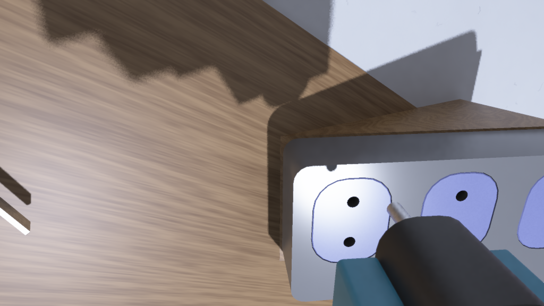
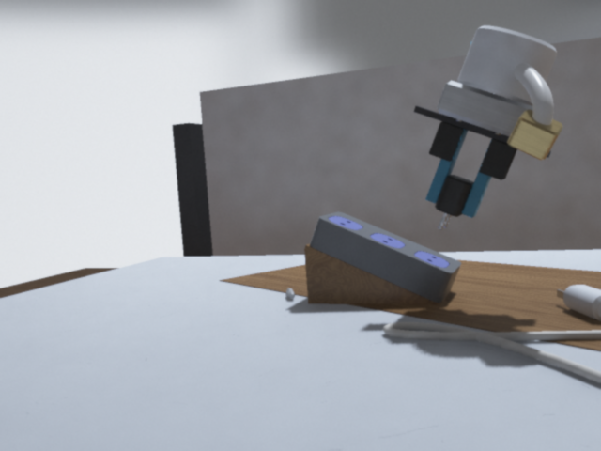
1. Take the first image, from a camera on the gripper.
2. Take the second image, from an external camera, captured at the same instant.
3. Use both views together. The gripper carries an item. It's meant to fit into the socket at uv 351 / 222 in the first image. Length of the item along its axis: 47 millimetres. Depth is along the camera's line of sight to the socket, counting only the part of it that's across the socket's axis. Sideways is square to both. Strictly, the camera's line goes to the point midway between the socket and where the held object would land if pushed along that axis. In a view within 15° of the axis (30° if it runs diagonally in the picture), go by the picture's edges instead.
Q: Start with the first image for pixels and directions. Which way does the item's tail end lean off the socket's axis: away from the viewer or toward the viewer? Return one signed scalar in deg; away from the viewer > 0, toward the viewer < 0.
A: 0

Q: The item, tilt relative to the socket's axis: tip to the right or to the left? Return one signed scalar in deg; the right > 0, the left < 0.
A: 0

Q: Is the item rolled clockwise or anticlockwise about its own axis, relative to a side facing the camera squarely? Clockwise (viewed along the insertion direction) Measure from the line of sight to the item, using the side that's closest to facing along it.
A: clockwise

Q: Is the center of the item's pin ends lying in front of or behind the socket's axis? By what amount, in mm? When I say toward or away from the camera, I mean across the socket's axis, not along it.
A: in front, 15.4 mm

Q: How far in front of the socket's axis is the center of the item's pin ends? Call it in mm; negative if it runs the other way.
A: +15.4
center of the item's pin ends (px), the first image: (388,234)
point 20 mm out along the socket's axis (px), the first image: (368,254)
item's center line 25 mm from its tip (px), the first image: (430,296)
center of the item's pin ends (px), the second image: (442,228)
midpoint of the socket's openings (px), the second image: (431,259)
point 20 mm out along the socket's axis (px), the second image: (439,239)
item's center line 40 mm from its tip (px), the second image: (458,186)
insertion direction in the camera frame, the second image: [-0.31, 0.92, 0.23]
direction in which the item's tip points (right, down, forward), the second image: [-0.31, 0.92, 0.23]
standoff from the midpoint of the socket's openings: 33.6 mm
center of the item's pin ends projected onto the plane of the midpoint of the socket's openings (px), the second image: (428,262)
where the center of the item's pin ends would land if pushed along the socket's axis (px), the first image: (354,183)
